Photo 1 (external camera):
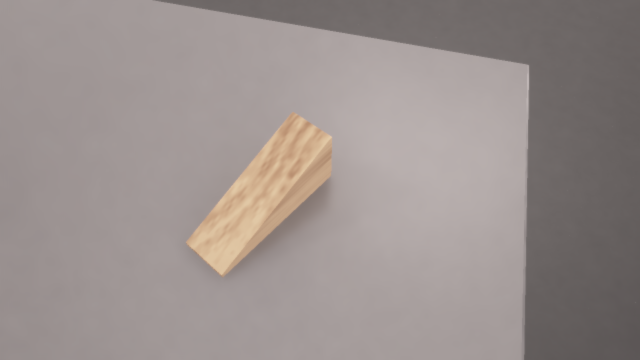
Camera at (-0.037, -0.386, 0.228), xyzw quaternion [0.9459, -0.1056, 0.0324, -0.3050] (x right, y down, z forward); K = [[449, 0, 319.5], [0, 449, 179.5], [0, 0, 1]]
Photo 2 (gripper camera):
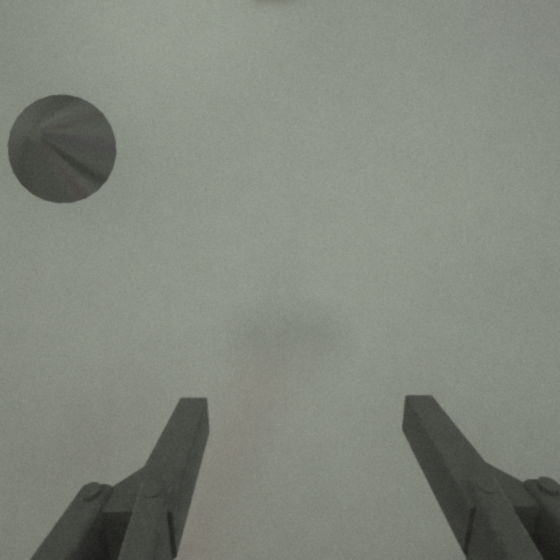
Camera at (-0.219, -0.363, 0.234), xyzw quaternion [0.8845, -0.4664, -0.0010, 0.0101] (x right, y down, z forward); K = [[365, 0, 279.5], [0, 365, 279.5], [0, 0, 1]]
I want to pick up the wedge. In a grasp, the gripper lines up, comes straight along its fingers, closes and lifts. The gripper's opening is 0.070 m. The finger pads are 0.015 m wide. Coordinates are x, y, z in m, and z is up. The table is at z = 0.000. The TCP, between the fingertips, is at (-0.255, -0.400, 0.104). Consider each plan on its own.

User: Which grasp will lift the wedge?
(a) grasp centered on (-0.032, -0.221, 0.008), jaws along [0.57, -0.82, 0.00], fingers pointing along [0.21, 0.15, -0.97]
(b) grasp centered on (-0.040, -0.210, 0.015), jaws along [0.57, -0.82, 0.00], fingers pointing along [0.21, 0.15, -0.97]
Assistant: (a)

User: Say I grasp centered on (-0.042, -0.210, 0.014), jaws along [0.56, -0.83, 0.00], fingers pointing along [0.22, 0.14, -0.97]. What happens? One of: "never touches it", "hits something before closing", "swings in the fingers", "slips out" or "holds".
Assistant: hits something before closing

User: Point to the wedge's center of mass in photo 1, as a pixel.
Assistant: (276, 183)

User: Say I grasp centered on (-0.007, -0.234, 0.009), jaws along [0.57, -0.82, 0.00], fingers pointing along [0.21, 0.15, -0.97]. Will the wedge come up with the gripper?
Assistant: Yes.

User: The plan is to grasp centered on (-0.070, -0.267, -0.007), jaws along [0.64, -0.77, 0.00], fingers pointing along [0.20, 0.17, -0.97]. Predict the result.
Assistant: A finger hits the table on the way in.

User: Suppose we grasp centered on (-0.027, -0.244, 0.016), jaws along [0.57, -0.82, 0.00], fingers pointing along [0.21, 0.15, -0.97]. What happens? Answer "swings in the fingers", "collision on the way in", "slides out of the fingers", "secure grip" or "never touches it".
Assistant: secure grip

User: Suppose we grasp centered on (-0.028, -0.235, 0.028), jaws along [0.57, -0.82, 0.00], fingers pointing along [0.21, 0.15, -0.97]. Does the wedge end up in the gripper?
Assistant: No.

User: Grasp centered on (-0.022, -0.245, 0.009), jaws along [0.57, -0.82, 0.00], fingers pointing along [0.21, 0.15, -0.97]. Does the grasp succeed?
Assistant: Yes

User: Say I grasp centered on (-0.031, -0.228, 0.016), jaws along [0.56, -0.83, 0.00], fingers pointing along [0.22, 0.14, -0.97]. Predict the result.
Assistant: It's held firmly, and lifts cleanly.
